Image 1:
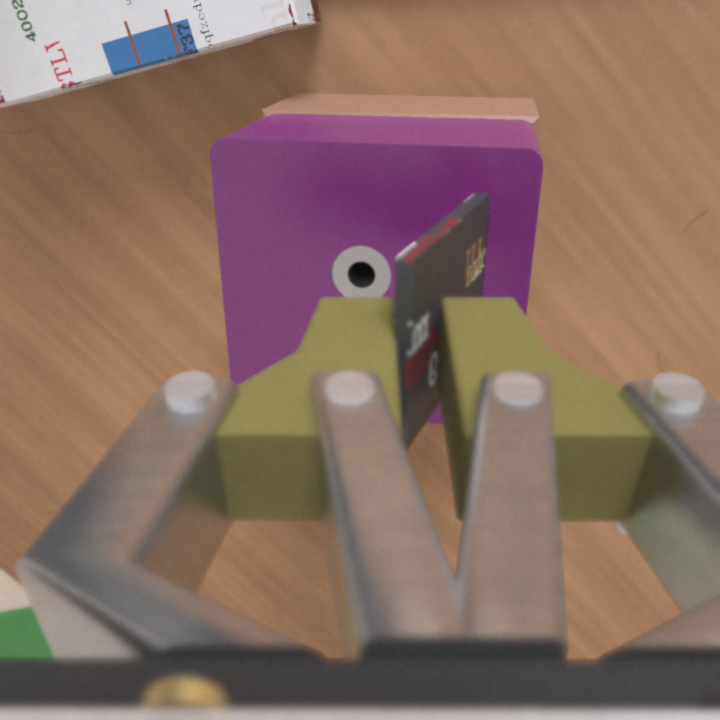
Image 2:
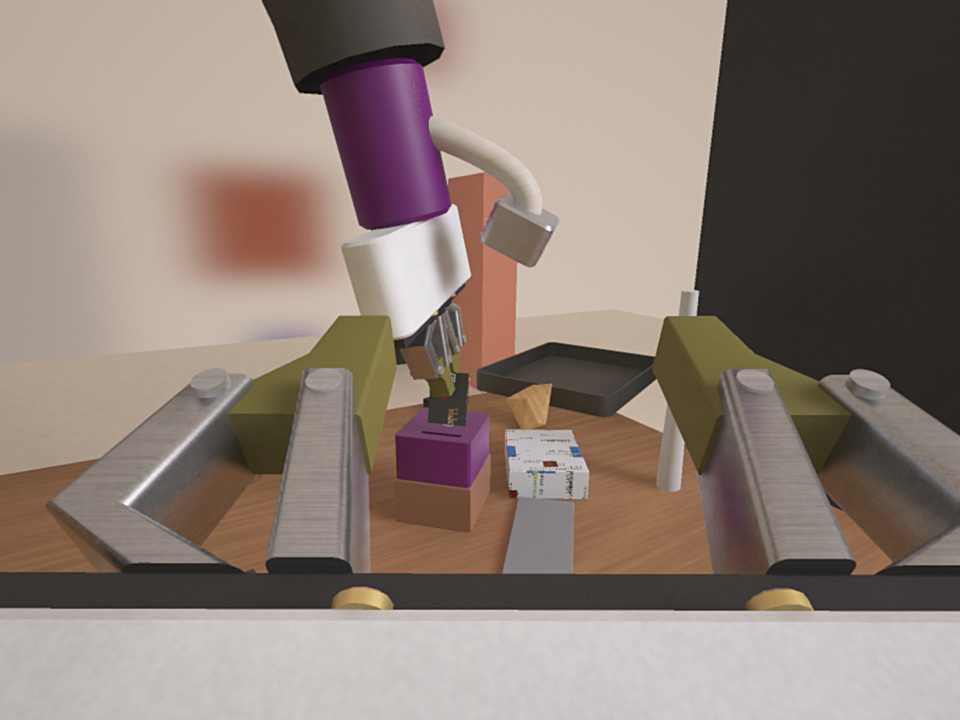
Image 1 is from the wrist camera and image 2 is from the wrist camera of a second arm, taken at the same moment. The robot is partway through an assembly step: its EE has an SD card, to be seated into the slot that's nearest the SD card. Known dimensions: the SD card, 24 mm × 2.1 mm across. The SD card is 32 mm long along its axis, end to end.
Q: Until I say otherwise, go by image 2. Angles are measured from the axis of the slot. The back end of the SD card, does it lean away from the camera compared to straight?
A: Yes
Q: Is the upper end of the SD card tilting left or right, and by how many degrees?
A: Right, 4 degrees
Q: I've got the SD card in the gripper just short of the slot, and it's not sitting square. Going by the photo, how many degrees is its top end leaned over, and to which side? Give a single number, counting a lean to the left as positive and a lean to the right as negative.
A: -4°
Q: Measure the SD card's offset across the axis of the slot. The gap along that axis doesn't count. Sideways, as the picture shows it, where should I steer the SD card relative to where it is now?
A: Further left
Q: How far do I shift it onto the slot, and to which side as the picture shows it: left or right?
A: 3.6 mm to the left
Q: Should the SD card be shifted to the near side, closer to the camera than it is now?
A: No
